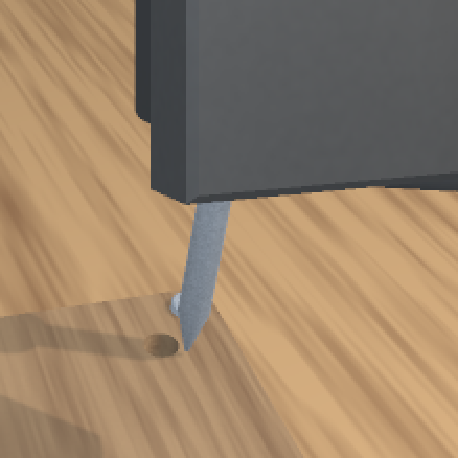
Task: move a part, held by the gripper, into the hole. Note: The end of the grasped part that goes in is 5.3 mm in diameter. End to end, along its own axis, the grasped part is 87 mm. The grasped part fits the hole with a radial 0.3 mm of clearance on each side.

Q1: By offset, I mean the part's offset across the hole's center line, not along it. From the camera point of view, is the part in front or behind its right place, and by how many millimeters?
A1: In front, 2 mm

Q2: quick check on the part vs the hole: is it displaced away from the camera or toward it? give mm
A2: toward the camera, 2 mm

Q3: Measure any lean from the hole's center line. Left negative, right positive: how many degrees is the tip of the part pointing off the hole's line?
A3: -2°

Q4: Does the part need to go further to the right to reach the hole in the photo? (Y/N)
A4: N
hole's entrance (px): [161, 344]
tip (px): [186, 350]
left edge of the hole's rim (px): [143, 342]
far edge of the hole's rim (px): [162, 333]
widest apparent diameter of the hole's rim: 36 px
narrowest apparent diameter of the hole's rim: 24 px
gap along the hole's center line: 1 mm
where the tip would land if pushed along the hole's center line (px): [185, 355]
